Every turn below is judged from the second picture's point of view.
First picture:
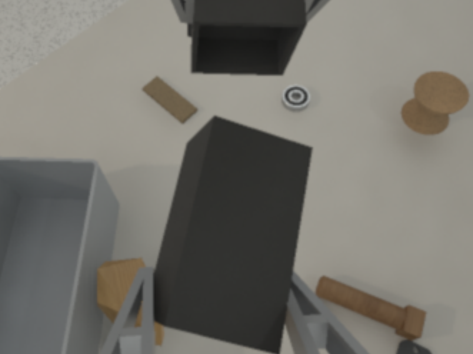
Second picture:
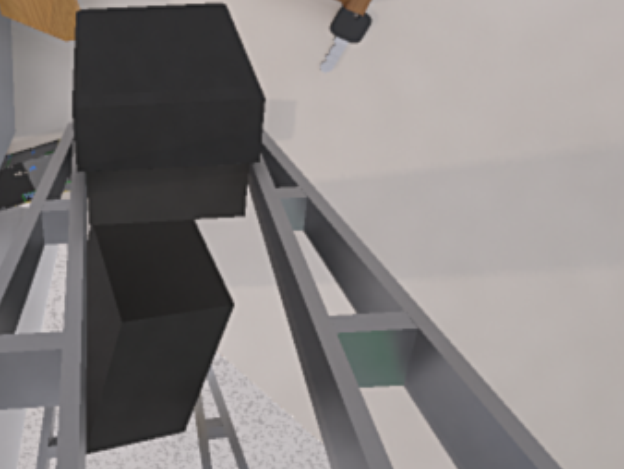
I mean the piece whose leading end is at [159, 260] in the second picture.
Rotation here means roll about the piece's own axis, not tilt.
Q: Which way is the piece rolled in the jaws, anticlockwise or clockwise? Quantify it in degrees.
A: anticlockwise, 14 degrees
